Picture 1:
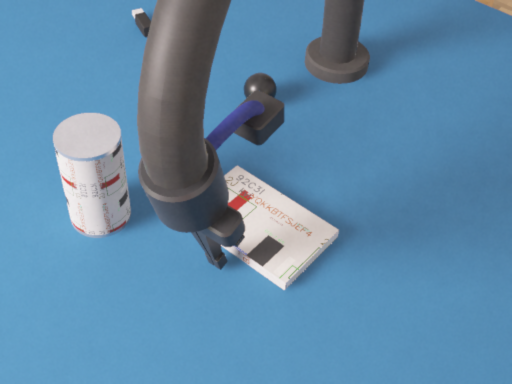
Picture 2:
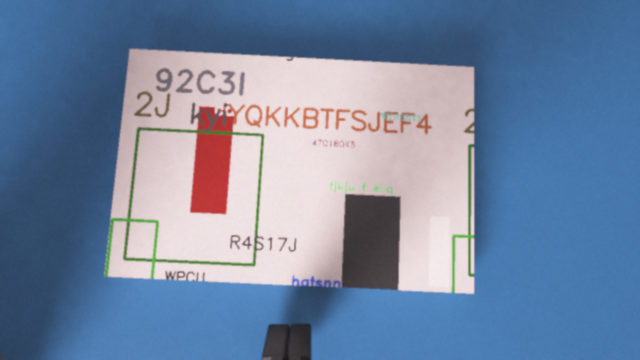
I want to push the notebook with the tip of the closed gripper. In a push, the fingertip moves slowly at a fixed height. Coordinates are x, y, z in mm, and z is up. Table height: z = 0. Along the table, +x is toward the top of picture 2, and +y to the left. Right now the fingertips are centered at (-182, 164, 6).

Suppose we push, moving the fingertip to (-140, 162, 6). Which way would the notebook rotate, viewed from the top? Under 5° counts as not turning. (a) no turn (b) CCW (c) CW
a
